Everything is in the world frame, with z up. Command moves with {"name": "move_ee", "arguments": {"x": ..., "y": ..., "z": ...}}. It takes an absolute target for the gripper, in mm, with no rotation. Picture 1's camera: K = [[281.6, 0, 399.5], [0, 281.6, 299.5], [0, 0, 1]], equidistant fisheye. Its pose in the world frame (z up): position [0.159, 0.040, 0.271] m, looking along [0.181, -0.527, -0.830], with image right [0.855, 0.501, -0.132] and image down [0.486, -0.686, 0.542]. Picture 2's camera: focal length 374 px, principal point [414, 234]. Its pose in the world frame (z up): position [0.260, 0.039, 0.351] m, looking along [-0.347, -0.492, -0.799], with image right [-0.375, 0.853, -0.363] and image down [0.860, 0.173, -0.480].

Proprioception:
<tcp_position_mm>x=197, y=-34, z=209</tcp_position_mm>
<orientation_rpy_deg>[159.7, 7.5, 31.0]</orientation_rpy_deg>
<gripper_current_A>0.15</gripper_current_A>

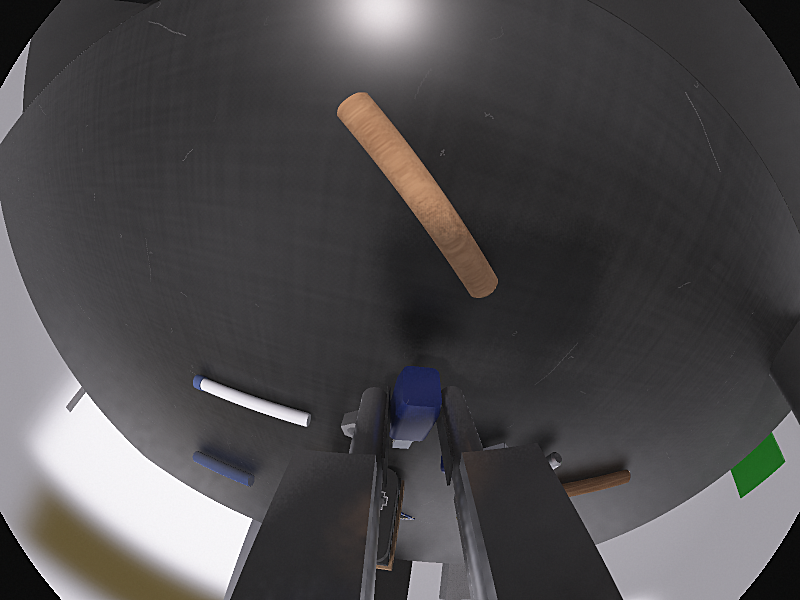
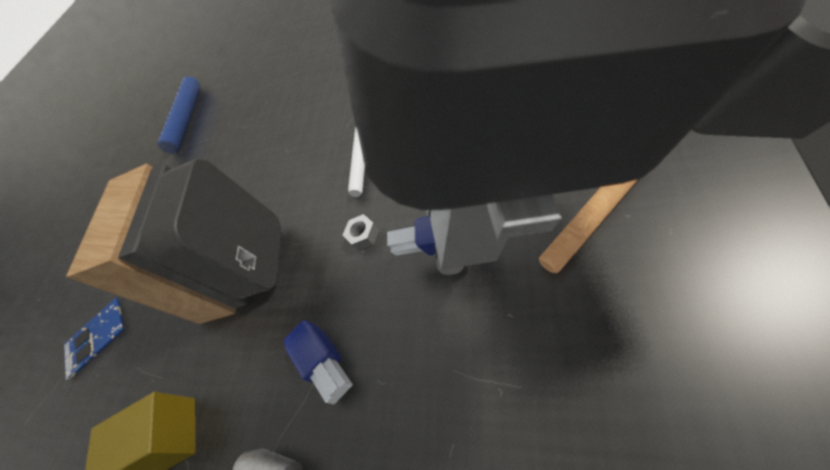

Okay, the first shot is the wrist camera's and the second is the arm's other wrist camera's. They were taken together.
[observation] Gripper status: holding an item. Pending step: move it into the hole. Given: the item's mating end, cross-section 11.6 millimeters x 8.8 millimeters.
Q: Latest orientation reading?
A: [159.7, 7.5, 31.0]
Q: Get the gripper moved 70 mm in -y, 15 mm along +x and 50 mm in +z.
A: {"name": "move_ee", "arguments": {"x": 212, "y": -104, "z": 259}}
